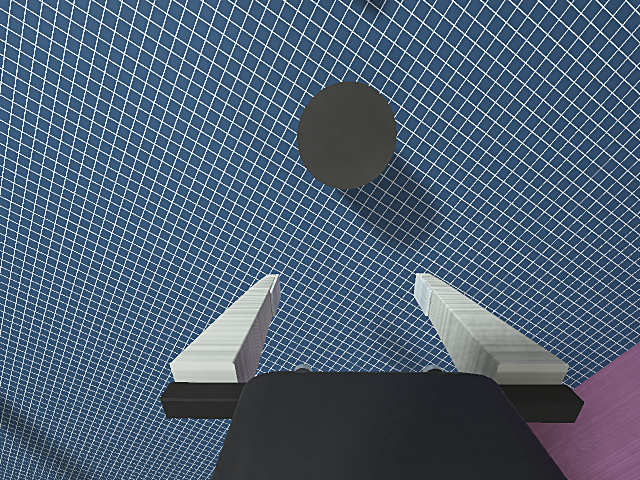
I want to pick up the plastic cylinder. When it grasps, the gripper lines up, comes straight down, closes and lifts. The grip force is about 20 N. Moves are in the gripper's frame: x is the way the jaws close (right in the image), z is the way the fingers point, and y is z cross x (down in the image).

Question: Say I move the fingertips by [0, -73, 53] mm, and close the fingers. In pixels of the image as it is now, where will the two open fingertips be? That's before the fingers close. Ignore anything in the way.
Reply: [286, 143] and [399, 141]

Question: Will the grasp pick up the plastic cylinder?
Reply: Yes

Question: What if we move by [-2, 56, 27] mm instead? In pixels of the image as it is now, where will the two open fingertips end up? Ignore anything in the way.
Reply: [290, 333] and [391, 333]

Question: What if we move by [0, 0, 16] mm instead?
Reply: [284, 271] and [406, 270]
